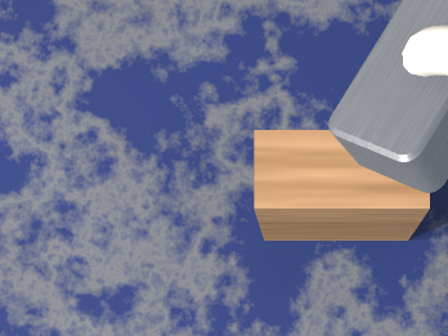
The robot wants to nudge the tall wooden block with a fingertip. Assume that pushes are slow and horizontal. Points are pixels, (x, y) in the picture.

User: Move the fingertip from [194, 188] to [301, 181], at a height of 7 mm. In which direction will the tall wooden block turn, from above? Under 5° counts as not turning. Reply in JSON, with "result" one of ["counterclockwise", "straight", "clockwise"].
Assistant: {"result": "clockwise"}
